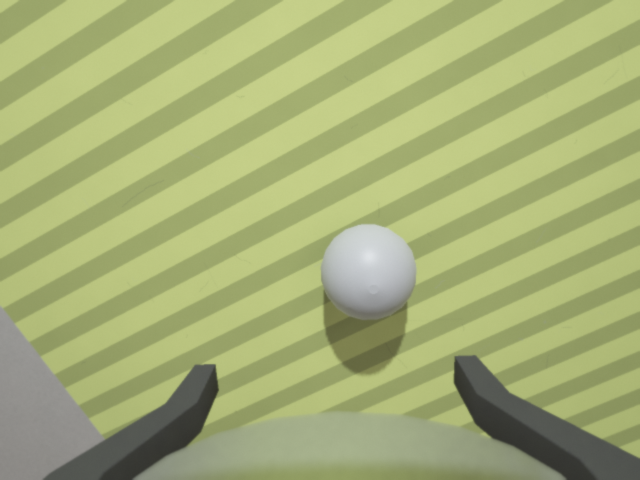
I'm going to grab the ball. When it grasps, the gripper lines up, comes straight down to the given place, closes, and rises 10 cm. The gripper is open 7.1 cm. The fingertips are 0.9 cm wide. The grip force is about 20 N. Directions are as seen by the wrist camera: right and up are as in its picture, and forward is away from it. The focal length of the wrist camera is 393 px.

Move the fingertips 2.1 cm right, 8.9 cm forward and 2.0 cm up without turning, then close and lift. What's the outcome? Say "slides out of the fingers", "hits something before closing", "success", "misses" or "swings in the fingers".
success

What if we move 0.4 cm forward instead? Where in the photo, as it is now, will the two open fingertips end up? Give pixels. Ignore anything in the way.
[220, 372] and [449, 365]

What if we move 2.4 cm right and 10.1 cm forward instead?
[307, 314] and [435, 309]

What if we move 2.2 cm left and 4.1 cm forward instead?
[189, 342] and [364, 336]

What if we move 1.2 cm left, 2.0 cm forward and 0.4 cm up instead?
[198, 345] and [400, 338]
